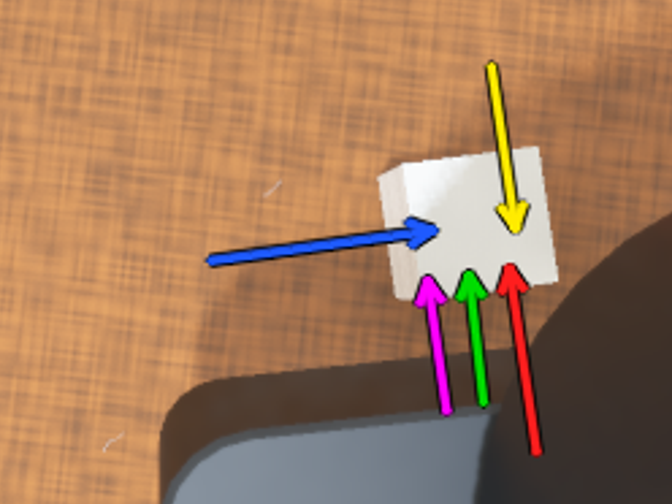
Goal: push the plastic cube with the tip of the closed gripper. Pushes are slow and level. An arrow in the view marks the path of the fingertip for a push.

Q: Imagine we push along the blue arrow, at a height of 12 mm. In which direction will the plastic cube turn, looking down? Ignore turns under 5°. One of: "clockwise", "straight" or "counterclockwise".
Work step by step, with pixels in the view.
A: The push goes from (211, 260) to (432, 230).
In the view, it goes mostly right.
The center of mass is at (463, 226).
The push's line passes through the center of mass.
Pushing right, through the center of mass, slides it with almost no turn.
Answer: straight
